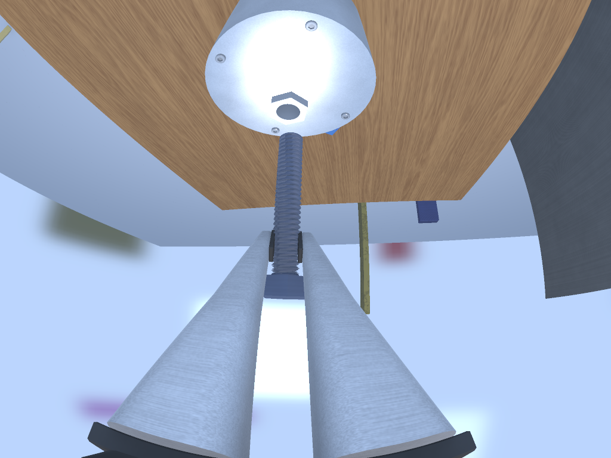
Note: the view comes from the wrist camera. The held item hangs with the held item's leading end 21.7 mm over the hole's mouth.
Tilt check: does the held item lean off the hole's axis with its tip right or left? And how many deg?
left, 0.4°
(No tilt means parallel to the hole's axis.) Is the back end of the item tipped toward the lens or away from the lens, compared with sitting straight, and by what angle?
Away from the lens, 2.6°
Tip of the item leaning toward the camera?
Yes
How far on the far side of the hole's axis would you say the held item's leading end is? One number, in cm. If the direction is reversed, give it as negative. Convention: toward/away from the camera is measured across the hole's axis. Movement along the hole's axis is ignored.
0.3
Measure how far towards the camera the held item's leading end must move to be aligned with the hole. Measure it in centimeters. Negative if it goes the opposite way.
0.3
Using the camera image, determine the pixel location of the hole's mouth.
(288, 112)
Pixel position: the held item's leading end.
(291, 138)
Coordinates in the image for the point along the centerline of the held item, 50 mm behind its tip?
(287, 209)
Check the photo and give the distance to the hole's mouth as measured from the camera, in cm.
18.3 cm
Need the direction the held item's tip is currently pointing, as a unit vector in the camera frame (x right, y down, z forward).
[0.02, -0.97, 0.25]
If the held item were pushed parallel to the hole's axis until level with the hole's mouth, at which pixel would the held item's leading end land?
(292, 115)
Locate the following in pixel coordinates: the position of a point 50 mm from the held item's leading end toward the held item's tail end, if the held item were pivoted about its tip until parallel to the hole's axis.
(287, 208)
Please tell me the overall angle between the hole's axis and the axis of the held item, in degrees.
2.6°
